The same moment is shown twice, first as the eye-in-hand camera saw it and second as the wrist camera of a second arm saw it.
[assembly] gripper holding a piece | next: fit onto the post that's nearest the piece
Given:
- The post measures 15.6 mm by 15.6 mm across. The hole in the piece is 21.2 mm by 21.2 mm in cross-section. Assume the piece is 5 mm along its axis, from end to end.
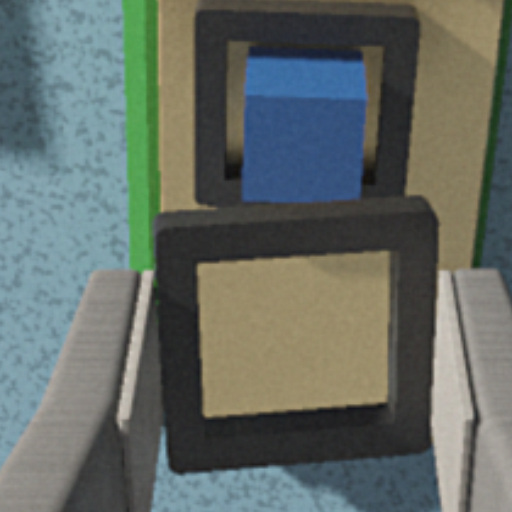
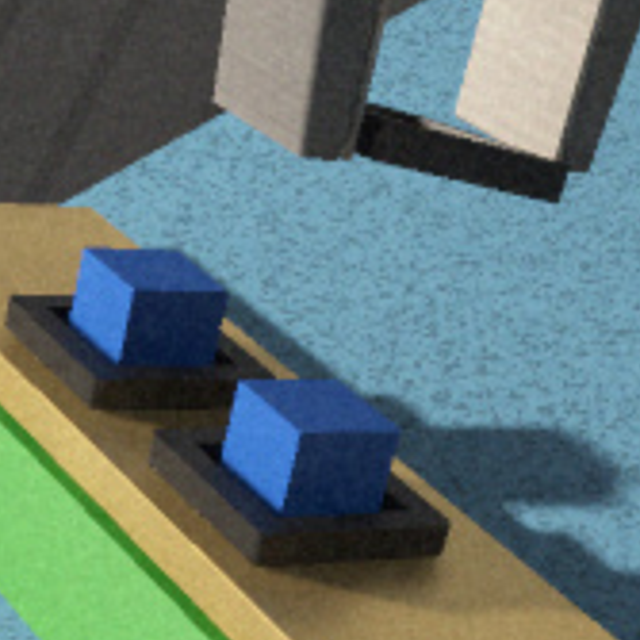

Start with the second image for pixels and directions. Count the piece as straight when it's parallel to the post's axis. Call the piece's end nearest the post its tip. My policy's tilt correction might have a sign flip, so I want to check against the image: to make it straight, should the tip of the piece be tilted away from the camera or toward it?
The tip should be tilted away from the camera.

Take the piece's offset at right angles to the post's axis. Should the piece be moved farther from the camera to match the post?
Yes

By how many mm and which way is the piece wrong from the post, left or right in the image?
1.5 mm right

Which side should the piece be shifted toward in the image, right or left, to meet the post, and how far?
Left, 1.5 mm
